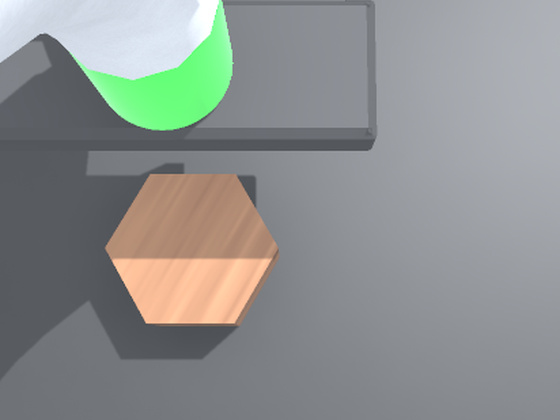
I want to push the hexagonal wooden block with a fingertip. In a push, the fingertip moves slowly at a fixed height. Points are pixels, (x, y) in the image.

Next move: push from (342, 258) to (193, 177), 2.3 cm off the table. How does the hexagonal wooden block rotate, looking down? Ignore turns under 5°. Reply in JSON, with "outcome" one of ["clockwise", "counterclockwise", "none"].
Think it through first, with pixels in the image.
In the image, it goes mostly left.
The center of mass is at (196, 252).
The push's line passes above the center of mass.
Pushing left, above the center of mass, turns it counterclockwise.
Answer: {"outcome": "counterclockwise"}
